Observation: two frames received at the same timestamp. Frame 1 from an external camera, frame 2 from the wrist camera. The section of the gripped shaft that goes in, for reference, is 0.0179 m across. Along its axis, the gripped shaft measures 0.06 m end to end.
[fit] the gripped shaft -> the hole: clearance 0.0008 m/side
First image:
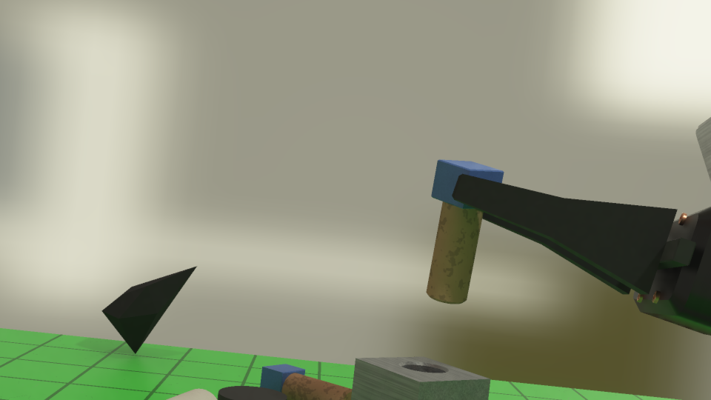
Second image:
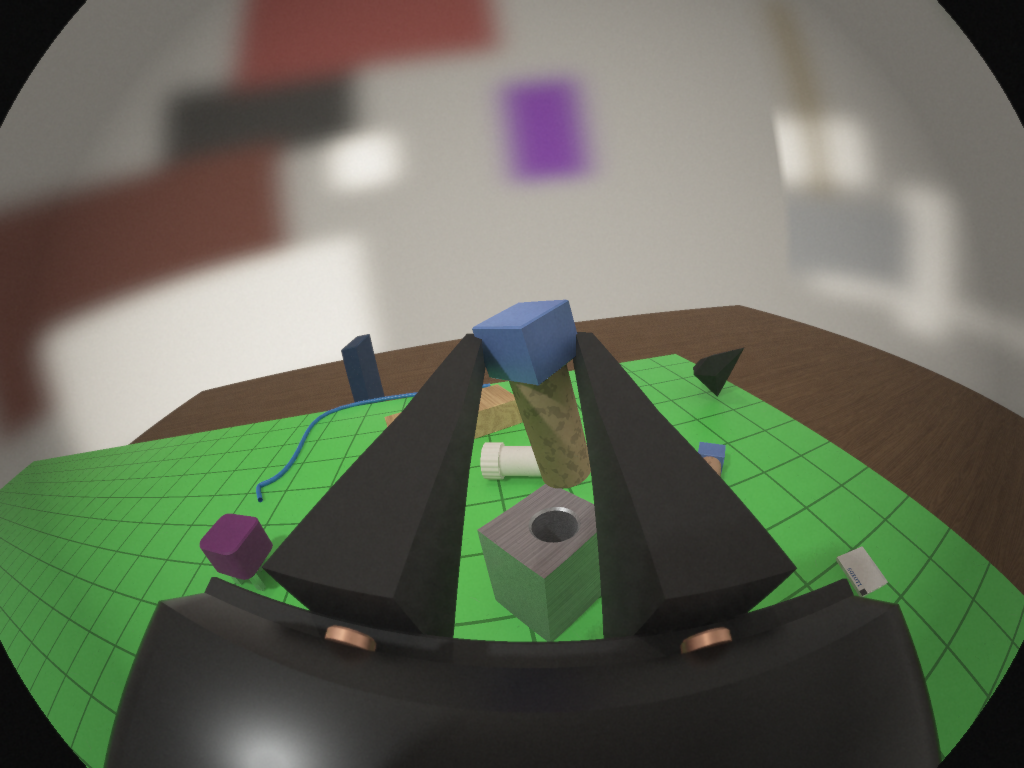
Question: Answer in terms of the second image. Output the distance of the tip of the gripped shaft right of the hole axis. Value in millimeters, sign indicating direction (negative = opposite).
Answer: 6
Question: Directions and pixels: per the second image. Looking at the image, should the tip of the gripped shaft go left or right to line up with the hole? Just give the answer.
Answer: Left
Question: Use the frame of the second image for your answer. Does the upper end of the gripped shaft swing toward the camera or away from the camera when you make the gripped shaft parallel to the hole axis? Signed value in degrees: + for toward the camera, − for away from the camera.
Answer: -5
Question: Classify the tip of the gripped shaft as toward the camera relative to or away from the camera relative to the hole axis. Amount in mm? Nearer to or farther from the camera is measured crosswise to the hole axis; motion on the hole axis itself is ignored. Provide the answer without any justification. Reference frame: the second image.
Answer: 6 mm toward
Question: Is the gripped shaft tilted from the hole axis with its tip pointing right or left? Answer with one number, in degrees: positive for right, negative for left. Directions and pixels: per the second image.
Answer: 10
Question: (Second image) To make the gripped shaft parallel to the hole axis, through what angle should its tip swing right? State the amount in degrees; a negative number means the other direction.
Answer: -10
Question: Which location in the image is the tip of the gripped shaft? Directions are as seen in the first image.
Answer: [445, 298]
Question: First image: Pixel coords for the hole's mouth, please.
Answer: [423, 367]
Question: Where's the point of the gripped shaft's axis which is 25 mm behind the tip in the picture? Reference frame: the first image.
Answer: [456, 243]
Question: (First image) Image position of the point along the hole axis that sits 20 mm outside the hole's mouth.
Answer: [428, 321]
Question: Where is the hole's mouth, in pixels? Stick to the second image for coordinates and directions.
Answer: [554, 523]
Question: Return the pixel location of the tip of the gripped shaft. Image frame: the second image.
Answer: [567, 473]
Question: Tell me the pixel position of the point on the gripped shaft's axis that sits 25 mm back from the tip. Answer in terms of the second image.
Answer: [550, 415]
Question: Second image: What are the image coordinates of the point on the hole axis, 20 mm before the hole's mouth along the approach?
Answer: [551, 486]
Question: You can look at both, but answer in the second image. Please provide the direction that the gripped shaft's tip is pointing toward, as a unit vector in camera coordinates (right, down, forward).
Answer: [0.29, 0.86, 0.41]
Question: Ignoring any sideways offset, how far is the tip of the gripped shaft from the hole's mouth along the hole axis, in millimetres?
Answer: 30 mm
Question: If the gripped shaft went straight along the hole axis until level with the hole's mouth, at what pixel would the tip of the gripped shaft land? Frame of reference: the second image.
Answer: [569, 532]
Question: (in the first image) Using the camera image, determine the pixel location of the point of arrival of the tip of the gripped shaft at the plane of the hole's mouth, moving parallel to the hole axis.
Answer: [438, 366]
